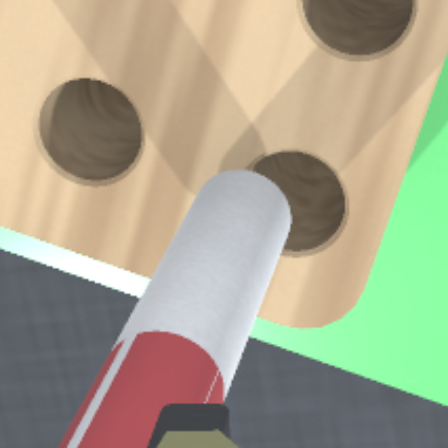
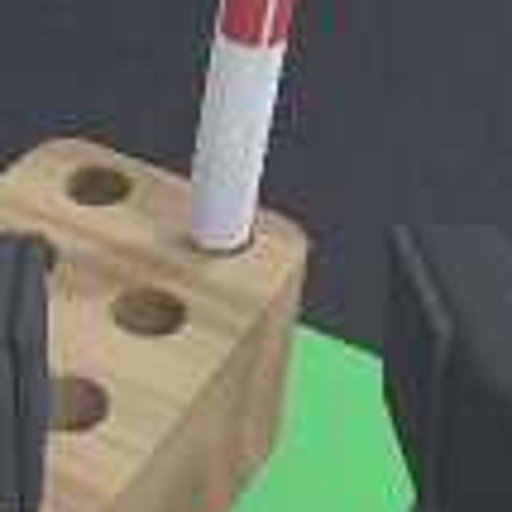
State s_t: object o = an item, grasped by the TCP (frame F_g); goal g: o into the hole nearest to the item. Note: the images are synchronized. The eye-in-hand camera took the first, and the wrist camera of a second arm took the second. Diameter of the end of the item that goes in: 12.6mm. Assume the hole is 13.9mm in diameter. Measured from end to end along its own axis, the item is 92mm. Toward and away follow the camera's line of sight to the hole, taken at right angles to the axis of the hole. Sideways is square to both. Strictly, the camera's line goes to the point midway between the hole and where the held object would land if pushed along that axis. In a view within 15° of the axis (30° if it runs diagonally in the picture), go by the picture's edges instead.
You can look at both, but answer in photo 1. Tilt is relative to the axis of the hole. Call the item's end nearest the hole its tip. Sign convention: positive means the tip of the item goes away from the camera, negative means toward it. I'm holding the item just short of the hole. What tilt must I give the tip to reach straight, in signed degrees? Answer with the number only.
2
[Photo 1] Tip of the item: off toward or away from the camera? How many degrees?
Toward, 2°
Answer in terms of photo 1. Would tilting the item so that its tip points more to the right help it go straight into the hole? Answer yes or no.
yes
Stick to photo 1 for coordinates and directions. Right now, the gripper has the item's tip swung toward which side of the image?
Left
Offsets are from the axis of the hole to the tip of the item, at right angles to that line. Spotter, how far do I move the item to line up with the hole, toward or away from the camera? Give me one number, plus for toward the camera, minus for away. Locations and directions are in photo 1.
+2.9 mm
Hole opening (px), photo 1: [292, 203]
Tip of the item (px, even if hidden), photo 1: [243, 212]
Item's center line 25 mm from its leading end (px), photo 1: [203, 298]
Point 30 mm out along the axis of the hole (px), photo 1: [244, 293]
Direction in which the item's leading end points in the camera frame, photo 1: [0.10, -0.42, 0.90]
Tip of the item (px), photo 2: [215, 233]
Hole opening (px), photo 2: [217, 232]
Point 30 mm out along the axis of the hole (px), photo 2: [231, 105]
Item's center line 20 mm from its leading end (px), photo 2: [230, 148]
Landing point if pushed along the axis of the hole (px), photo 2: [213, 249]
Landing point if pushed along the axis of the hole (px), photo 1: [249, 202]
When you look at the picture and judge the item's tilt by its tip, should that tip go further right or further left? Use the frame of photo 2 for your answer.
The tip should go further right.
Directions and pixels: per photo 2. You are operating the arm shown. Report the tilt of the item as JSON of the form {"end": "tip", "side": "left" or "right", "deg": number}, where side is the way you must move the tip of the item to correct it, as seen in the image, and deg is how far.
{"end": "tip", "side": "right", "deg": 3}
